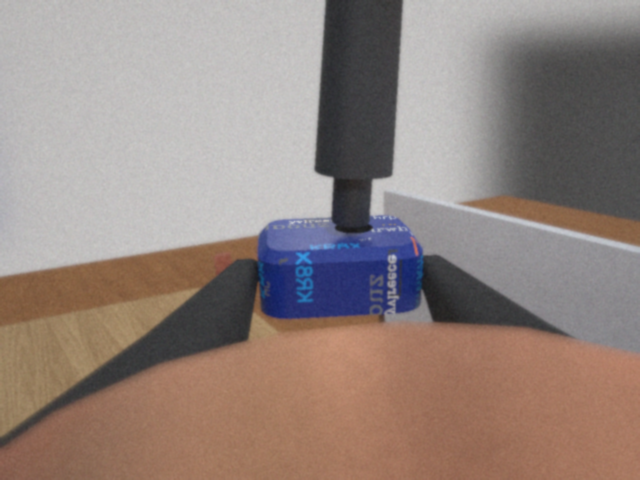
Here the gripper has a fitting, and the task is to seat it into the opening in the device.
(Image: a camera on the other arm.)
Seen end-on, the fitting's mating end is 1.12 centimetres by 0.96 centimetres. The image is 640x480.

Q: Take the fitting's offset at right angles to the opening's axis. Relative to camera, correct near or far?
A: Far
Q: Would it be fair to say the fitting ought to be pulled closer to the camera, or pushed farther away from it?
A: pushed
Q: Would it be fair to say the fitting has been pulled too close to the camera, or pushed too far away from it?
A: pulled
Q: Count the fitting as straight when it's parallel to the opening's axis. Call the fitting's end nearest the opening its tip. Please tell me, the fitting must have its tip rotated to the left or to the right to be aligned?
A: To the right.
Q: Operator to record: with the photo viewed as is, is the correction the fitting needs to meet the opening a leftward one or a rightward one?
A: Rightward
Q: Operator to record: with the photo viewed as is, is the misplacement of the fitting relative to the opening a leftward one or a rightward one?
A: Leftward
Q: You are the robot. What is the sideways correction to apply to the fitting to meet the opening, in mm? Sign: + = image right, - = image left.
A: +1 mm
